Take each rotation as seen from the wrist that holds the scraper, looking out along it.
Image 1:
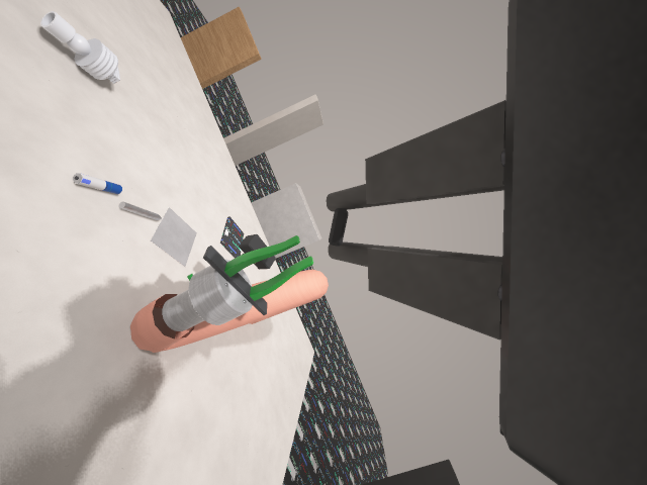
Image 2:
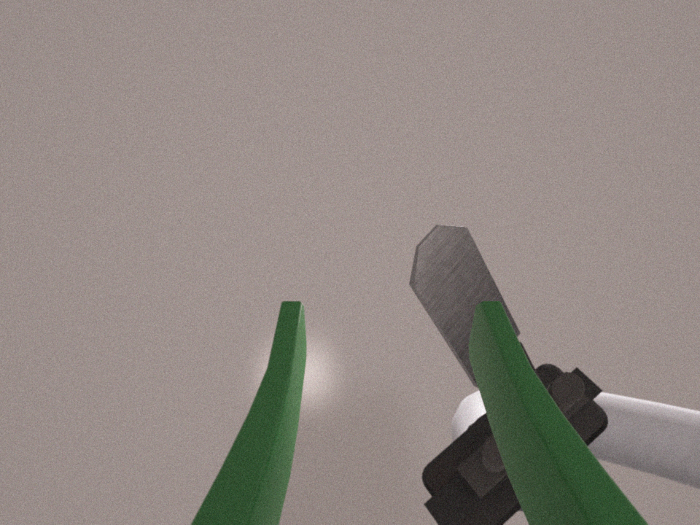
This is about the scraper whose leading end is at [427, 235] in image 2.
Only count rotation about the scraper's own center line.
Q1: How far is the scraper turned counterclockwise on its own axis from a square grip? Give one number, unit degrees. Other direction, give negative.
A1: -14
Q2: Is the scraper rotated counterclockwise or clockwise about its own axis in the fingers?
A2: Clockwise
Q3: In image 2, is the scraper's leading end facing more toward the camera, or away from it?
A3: Toward
